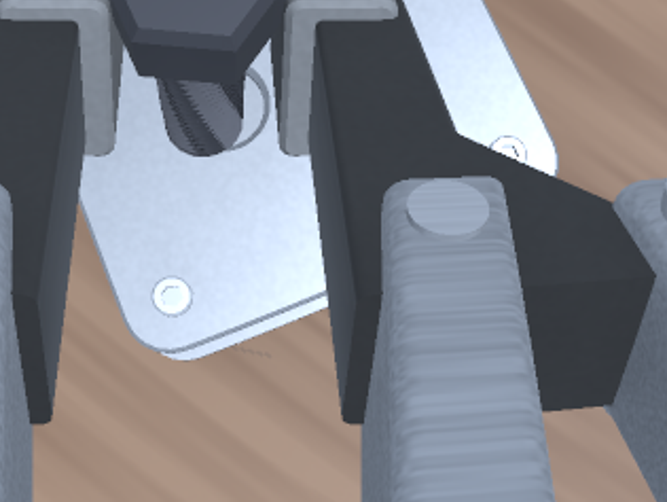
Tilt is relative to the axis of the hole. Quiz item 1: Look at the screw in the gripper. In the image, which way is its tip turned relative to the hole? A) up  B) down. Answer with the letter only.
B
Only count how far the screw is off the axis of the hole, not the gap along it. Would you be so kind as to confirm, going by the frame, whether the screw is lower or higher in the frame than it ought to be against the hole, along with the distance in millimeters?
Lower, 3 mm
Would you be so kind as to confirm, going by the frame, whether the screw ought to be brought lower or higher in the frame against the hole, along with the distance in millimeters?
Higher, 3 mm
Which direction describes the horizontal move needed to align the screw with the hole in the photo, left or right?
Right
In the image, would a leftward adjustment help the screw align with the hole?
No
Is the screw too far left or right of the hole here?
left
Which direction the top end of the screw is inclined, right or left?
It is inclined to the right.
